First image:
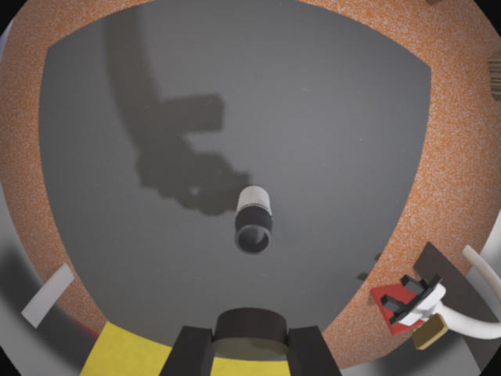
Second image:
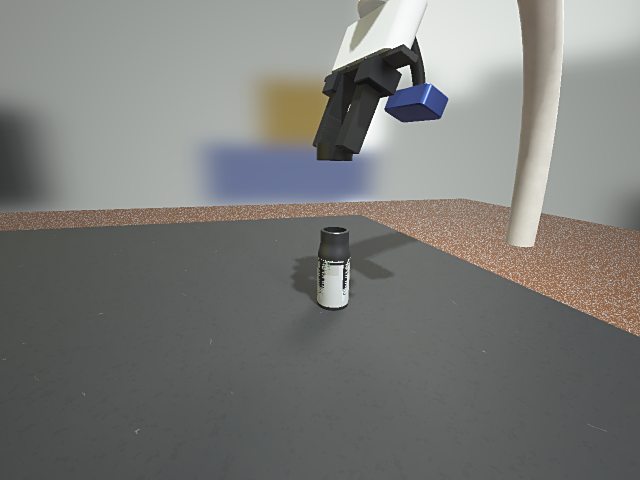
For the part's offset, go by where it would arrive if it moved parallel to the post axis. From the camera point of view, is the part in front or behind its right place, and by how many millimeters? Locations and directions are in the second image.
In front, 1.6 mm

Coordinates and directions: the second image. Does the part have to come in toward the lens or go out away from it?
out

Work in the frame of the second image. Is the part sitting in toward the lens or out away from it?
in

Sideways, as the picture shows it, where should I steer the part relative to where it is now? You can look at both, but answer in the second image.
Further right

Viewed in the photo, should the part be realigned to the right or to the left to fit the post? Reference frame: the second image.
Right
